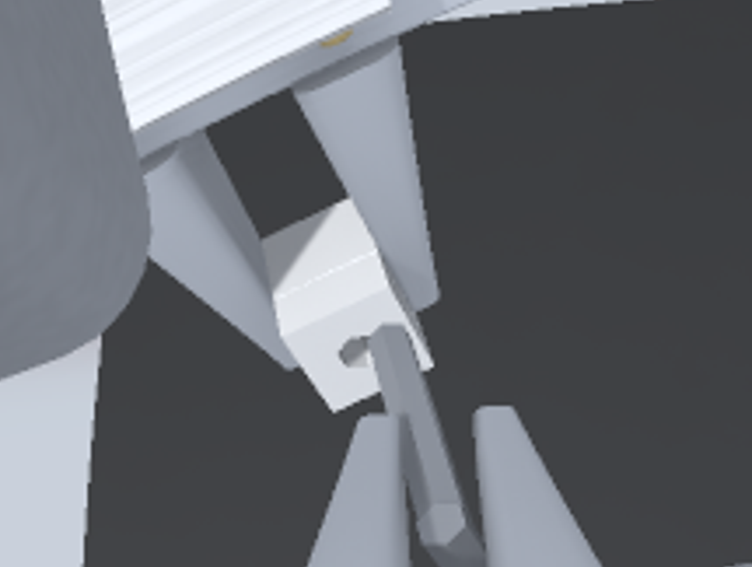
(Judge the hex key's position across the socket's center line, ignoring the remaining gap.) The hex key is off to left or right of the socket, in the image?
Right
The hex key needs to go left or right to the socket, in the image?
Left
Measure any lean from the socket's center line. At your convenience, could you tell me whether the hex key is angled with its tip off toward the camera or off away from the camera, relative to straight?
Away
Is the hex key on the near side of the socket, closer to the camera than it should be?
Yes
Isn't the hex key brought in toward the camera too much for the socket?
Yes
